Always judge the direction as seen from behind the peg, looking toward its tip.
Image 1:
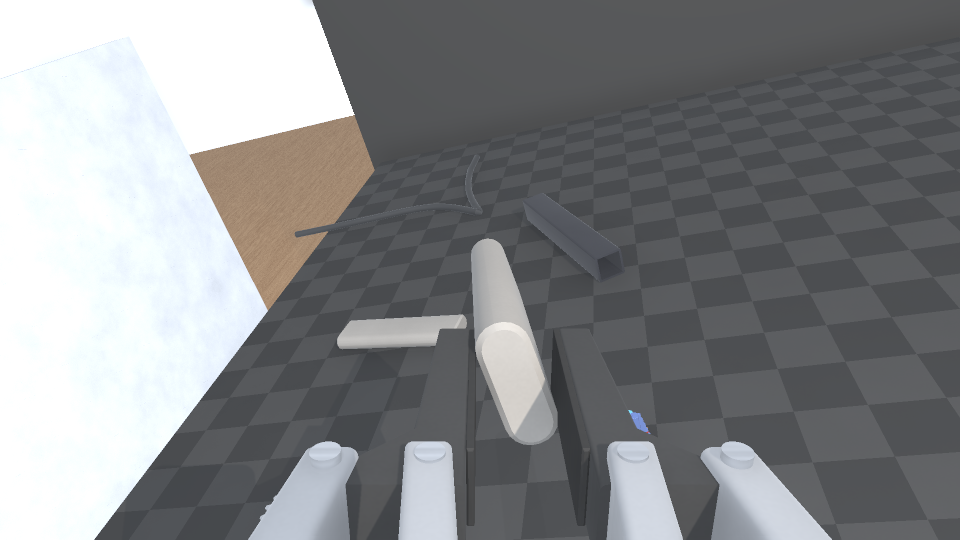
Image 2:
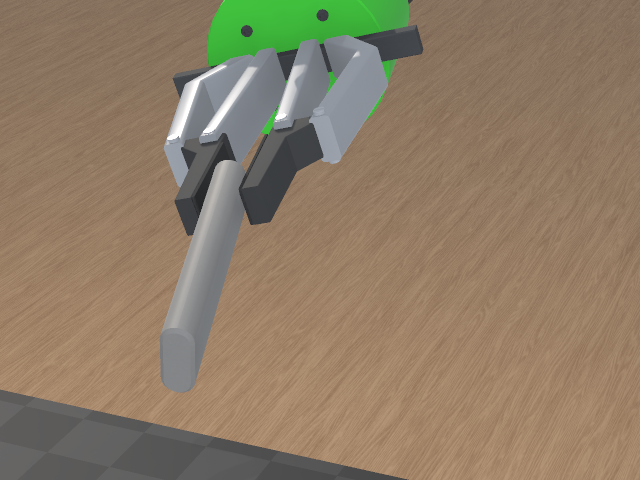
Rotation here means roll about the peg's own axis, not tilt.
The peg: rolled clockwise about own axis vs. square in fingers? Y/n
no
